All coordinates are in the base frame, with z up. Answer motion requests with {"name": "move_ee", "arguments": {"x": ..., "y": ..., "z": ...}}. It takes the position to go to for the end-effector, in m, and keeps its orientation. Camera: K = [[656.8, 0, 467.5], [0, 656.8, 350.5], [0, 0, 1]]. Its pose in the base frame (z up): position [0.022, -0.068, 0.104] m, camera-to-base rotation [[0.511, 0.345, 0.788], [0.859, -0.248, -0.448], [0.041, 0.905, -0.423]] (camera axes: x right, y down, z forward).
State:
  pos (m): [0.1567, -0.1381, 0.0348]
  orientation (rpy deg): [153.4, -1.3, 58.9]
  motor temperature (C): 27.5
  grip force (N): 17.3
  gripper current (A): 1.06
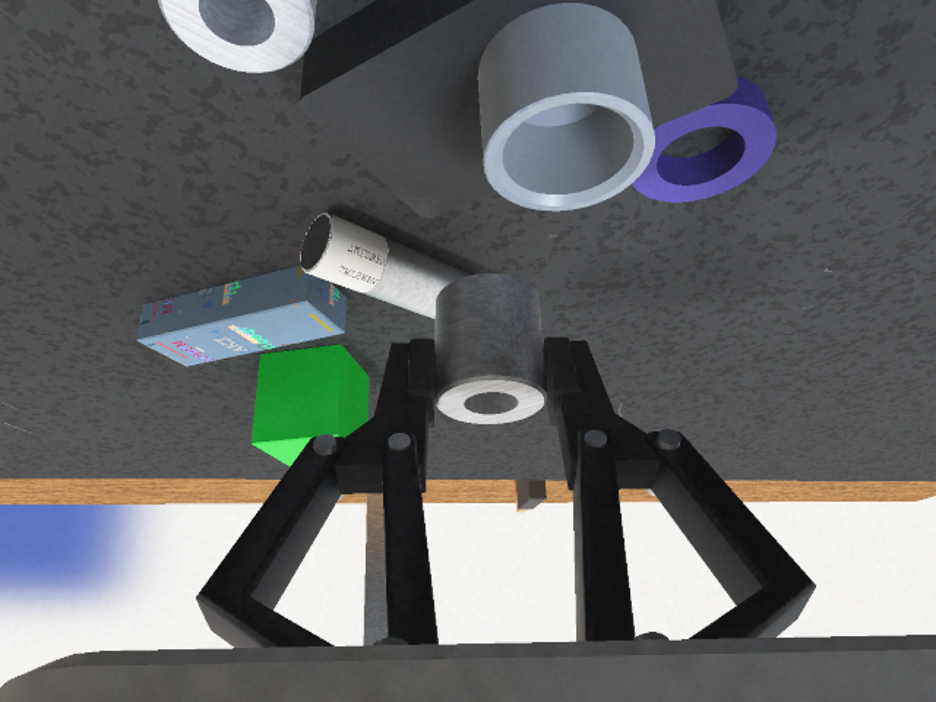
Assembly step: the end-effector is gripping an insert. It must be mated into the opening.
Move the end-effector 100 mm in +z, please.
{"name": "move_ee", "arguments": {"x": 0.1567, "y": -0.1381, "z": 0.1348}}

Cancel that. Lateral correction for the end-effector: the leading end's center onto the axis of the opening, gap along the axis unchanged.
{"name": "move_ee", "arguments": {"x": 0.1276, "y": -0.1019, "z": 0.0348}}
